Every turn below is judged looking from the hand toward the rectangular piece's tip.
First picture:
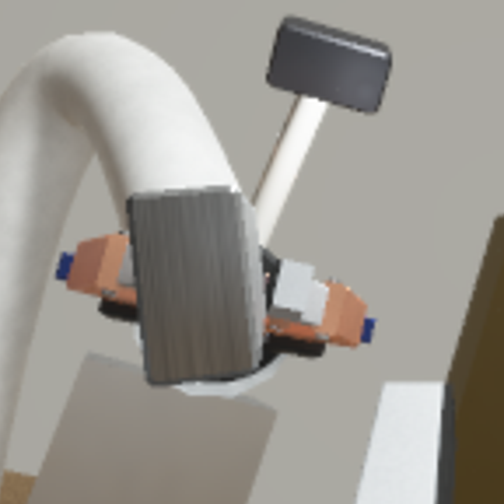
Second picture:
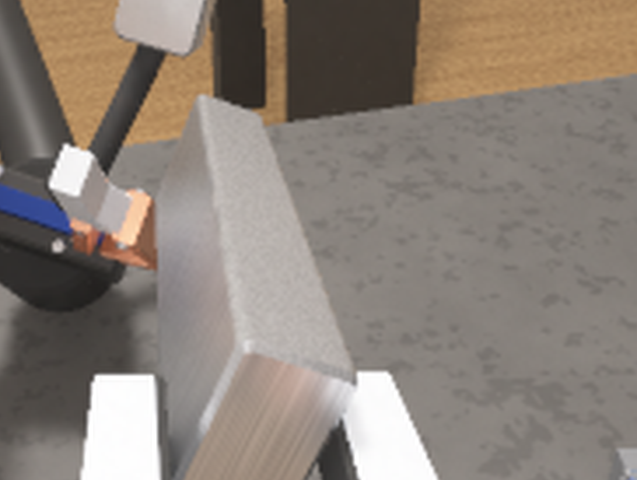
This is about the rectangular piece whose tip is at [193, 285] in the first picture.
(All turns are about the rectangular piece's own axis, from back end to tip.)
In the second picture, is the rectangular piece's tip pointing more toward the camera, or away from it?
Away
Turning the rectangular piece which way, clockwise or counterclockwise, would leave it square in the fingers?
Counterclockwise
